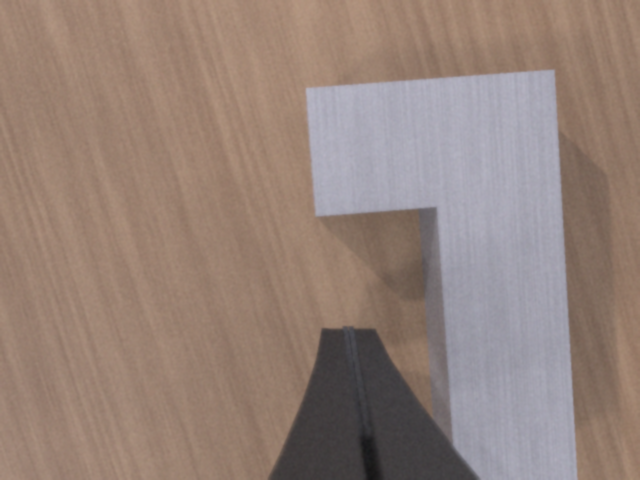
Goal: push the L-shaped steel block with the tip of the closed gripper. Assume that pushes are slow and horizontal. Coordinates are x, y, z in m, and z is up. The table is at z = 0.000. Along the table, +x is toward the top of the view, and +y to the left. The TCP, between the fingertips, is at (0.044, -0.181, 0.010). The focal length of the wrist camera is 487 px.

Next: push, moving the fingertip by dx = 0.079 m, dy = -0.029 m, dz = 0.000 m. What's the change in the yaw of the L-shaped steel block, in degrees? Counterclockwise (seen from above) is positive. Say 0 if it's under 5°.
-43
